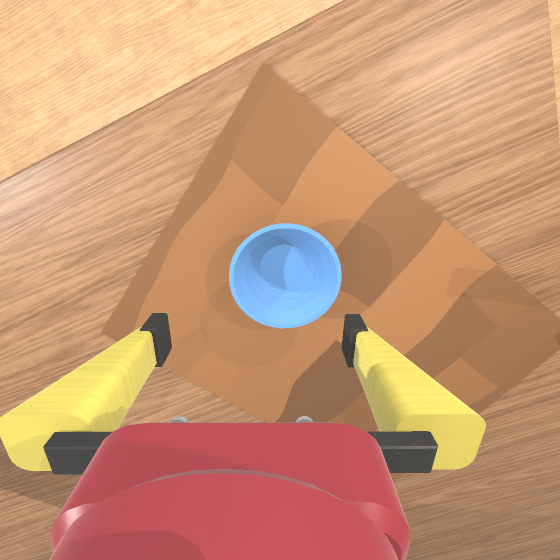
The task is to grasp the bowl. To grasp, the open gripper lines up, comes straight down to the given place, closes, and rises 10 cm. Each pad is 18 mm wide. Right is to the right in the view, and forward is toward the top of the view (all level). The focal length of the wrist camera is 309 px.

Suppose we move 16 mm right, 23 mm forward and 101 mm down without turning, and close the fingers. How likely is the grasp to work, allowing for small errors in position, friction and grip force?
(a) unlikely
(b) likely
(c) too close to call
c
